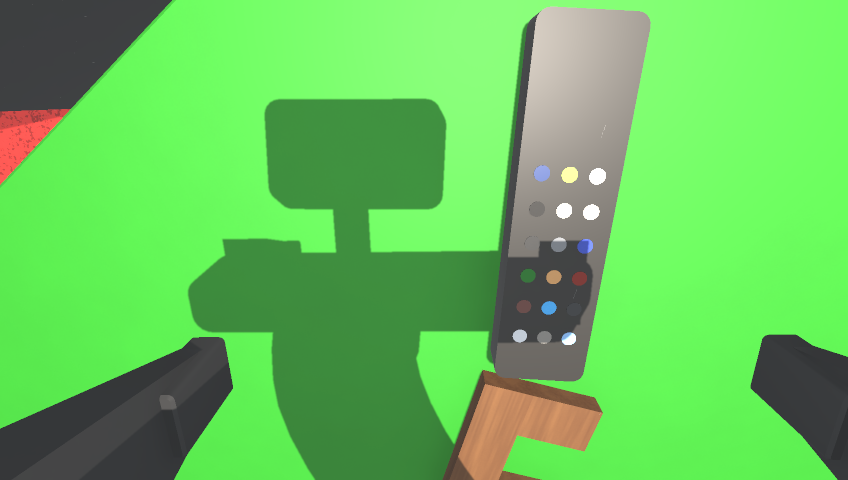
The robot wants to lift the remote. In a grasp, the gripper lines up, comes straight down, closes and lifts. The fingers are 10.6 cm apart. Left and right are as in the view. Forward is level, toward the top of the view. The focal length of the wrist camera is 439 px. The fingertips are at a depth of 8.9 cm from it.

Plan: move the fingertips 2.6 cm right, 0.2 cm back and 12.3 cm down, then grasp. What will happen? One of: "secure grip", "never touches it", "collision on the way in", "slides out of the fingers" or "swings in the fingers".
secure grip
